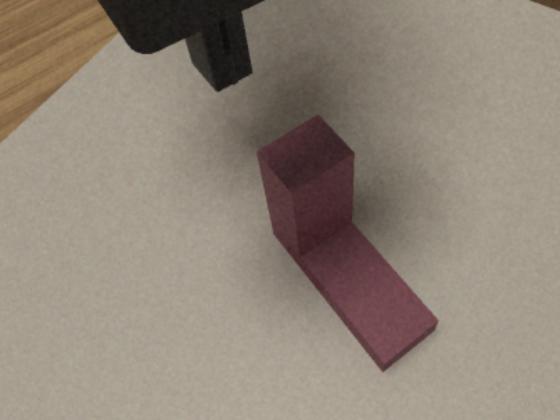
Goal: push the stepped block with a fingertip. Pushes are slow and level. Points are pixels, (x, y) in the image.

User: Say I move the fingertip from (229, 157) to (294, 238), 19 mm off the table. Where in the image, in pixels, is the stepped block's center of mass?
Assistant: (328, 230)

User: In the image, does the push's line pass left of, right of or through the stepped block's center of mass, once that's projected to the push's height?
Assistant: Left of it

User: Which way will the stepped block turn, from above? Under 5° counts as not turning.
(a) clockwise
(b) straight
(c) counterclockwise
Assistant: c
